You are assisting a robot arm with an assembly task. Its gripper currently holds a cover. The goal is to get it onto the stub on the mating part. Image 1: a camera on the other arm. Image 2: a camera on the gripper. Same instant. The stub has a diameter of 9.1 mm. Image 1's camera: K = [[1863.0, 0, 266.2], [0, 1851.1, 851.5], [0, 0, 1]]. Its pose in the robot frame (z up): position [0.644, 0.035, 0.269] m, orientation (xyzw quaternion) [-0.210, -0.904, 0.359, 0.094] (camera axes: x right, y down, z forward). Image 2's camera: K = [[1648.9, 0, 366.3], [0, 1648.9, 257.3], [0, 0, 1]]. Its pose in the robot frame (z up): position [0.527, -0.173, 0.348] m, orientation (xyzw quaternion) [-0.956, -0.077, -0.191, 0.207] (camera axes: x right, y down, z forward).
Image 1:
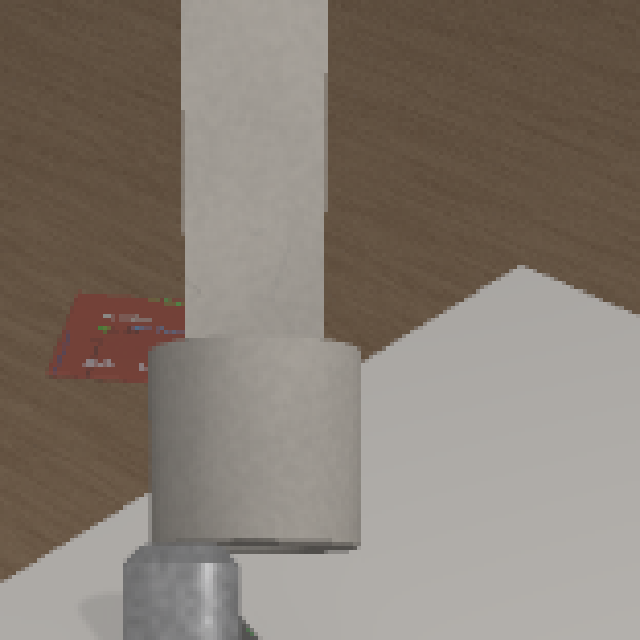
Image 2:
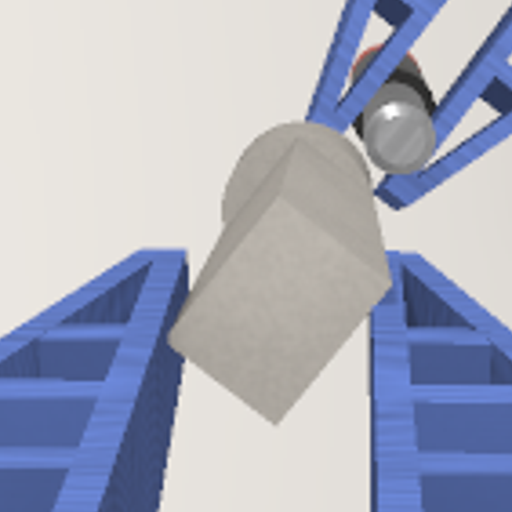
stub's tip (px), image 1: [181, 546]
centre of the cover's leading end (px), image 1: [254, 549]
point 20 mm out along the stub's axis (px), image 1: [180, 281]
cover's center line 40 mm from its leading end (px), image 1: [254, 56]
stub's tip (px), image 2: [400, 140]
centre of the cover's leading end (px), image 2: [302, 191]
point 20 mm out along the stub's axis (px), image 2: [405, 161]
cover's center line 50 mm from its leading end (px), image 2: [286, 269]
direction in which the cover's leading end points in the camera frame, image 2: [-0.01, -0.19, 0.98]
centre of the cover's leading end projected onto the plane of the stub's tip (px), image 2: [302, 190]
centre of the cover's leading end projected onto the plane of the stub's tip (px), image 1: [254, 555]
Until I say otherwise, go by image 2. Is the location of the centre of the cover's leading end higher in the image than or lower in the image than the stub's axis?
lower
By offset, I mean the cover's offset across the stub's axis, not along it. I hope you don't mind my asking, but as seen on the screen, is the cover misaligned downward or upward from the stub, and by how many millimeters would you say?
Downward, 6 mm
